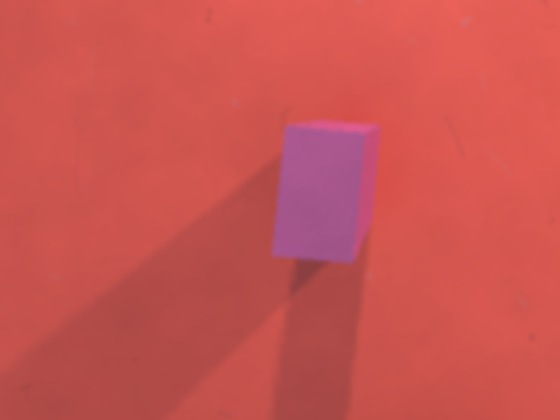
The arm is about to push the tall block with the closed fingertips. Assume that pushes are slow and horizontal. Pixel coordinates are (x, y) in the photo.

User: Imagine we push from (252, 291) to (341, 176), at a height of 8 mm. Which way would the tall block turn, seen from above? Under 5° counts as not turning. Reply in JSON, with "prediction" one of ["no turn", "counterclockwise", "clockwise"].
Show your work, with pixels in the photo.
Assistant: In the photo, it goes mostly up.
The center of mass is at (335, 180). Projected to the push's height, it's at (345, 171).
The push's line passes through the center of mass.
Pushing up, through the center of mass, slides it with almost no turn.
Answer: {"prediction": "no turn"}
